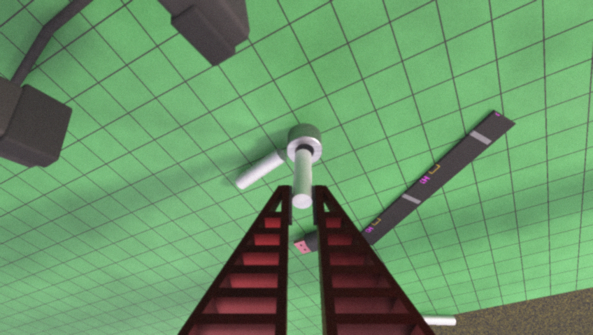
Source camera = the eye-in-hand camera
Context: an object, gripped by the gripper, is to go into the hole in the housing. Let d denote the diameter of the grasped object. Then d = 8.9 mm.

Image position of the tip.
x=303, y=156

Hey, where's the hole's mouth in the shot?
x=304, y=151

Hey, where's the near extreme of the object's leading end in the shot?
x=303, y=149

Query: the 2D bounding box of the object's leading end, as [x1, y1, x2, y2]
[294, 149, 311, 162]

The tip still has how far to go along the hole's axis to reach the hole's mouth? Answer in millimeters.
3.5 mm

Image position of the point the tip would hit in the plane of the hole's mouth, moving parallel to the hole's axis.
x=303, y=151

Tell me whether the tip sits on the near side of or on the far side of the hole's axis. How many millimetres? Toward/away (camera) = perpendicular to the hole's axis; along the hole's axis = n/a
far side, 0.1 mm

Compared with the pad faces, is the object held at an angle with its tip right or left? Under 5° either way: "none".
none

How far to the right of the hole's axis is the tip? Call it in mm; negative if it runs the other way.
-0.8

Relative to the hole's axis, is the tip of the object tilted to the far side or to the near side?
far side

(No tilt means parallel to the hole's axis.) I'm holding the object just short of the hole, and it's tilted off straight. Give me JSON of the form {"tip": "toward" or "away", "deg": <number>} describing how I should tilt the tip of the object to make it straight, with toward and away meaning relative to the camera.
{"tip": "toward", "deg": 3}
